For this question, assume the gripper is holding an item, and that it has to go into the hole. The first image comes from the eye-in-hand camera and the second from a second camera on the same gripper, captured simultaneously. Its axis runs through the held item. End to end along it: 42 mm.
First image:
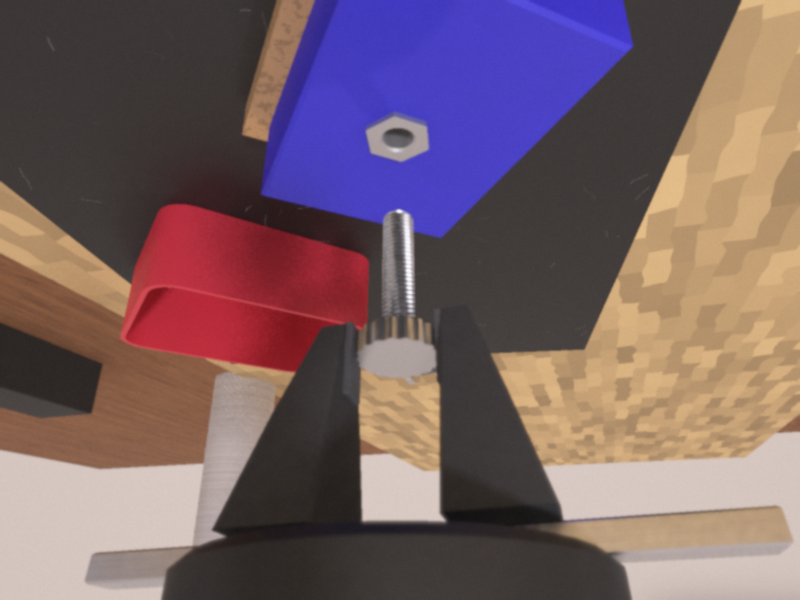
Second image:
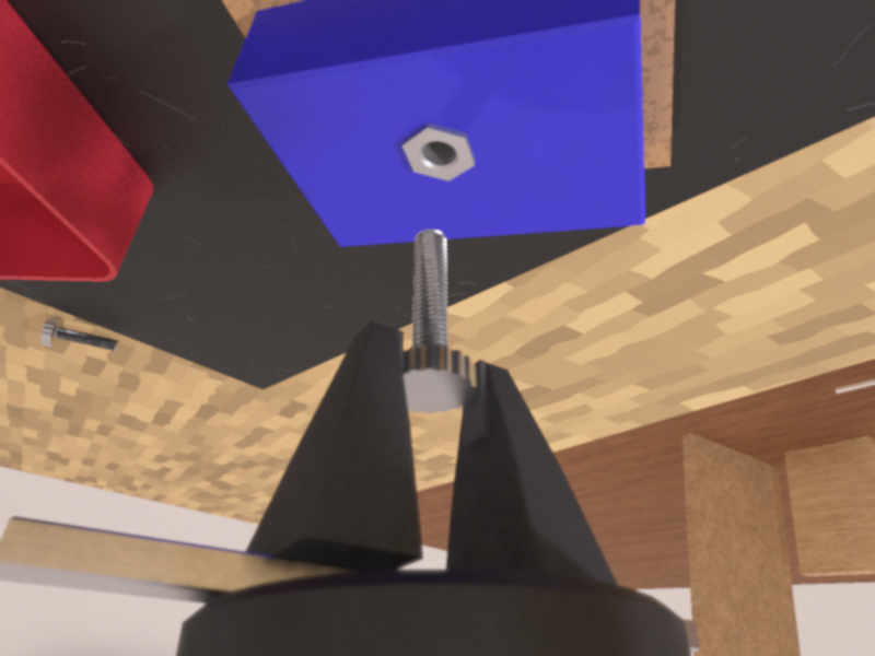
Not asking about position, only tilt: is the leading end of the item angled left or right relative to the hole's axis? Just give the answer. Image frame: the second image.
left
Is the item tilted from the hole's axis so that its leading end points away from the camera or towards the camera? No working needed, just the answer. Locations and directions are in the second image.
away
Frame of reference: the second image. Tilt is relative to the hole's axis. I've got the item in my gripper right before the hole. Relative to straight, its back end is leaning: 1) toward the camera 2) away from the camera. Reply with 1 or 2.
1
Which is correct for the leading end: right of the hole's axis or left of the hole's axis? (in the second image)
right
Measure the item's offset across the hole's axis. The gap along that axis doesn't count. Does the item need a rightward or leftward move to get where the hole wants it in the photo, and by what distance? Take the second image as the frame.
Leftward, 1 mm
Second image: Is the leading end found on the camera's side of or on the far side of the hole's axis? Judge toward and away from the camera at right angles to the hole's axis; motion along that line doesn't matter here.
camera's side
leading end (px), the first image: (398, 219)
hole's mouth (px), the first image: (397, 140)
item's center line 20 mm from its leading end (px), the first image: (398, 280)
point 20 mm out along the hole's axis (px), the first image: (397, 198)
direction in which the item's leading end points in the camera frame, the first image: [0.00, -0.83, 0.56]
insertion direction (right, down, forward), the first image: [0.00, -0.91, 0.41]
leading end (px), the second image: (430, 239)
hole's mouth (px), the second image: (438, 155)
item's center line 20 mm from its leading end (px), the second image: (430, 305)
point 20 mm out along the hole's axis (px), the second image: (428, 215)
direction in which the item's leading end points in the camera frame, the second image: [0.00, -0.83, 0.56]
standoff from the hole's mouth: 28 mm
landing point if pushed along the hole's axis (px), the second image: (444, 153)
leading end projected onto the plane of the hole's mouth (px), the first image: (398, 135)
